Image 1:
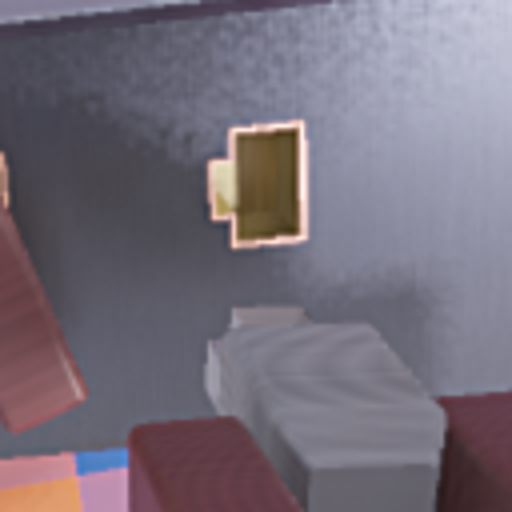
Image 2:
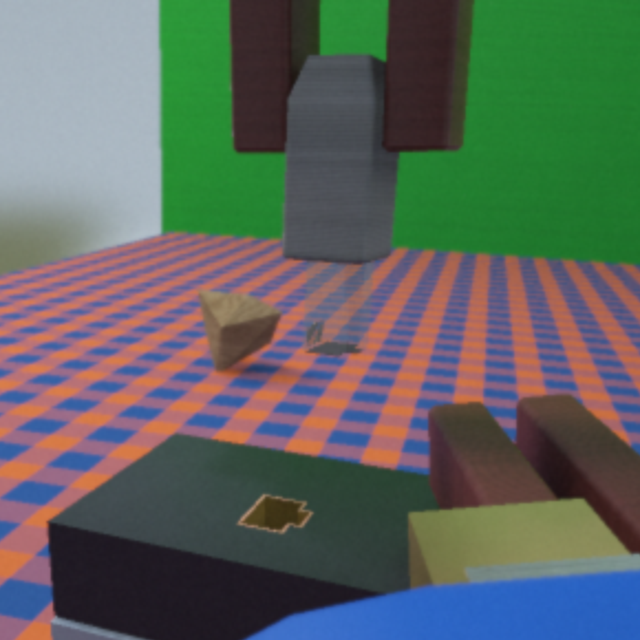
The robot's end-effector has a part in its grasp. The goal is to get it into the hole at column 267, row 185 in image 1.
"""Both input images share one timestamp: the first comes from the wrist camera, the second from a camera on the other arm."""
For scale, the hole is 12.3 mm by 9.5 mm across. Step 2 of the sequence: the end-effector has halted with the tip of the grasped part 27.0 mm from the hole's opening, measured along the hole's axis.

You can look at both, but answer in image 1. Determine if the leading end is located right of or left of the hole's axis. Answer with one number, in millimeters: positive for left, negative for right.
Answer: 3.8
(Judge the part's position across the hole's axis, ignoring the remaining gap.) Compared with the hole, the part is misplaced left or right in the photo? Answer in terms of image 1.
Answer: Left
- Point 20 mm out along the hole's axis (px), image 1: (300, 221)
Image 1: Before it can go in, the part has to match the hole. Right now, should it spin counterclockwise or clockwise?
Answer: counterclockwise
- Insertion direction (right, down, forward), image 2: [-0.04, 0.92, 0.39]
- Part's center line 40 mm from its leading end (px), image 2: (348, 89)
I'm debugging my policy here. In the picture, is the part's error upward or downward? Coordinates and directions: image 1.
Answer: Downward
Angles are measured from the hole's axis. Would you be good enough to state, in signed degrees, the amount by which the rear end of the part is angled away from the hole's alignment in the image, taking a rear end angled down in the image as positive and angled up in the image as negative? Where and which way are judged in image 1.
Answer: +2°
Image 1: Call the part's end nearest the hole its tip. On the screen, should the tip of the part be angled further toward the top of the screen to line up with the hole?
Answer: No
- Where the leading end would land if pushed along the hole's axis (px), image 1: (223, 296)
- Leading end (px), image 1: (261, 361)
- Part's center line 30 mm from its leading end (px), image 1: (327, 470)
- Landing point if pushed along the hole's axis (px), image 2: (321, 492)
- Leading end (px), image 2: (332, 348)
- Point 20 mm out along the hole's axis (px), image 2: (278, 402)
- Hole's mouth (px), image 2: (272, 513)
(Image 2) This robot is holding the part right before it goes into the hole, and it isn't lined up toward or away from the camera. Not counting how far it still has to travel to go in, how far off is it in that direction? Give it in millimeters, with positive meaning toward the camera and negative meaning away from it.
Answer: -10.2 mm
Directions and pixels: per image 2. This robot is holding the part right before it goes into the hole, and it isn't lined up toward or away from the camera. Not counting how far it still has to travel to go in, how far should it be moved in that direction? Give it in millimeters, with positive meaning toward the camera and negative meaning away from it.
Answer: +10.2 mm
